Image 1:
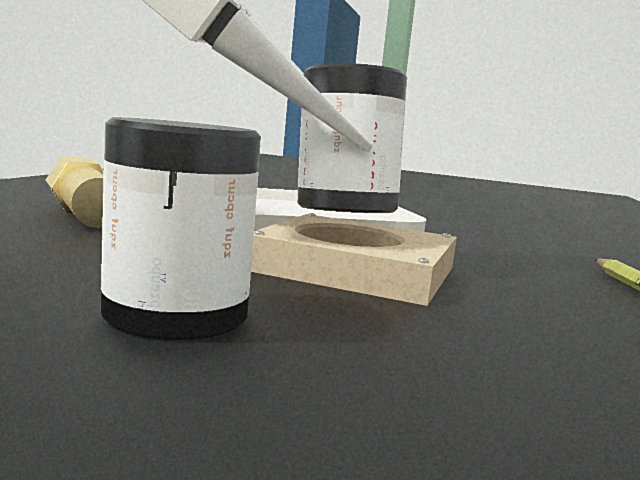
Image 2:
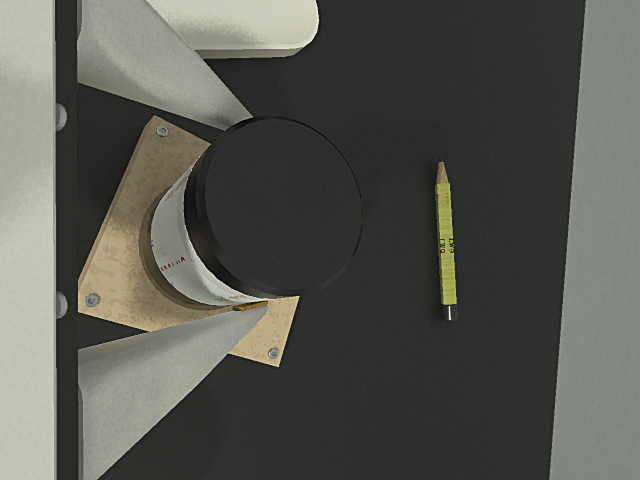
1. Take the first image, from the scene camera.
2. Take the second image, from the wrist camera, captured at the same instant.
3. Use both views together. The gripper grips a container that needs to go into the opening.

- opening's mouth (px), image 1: (349, 234)
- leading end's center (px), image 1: (347, 209)
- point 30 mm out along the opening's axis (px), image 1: (355, 180)
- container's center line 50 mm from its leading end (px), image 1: (352, 118)
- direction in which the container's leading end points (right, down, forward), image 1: [-0.05, 0.99, 0.13]
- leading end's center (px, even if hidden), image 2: (213, 241)
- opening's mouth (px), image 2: (209, 243)
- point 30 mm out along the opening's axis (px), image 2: (234, 238)
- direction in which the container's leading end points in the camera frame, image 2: [-0.52, 0.17, 0.84]
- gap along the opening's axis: 14 mm
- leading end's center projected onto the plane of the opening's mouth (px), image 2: (202, 243)
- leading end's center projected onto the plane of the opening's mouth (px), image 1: (344, 233)
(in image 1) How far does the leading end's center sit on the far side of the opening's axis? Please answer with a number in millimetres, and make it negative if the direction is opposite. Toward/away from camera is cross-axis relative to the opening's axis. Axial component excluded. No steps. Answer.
0
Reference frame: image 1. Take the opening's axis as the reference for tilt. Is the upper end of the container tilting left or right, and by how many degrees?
Left, 3 degrees
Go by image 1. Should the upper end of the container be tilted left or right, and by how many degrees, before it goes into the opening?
Right, 3 degrees
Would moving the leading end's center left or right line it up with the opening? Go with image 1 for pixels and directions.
right
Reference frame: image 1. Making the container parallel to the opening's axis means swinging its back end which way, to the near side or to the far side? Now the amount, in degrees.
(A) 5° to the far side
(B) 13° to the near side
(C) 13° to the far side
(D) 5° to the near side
D
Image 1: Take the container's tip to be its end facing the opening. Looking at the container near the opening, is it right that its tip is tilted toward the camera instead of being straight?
Yes
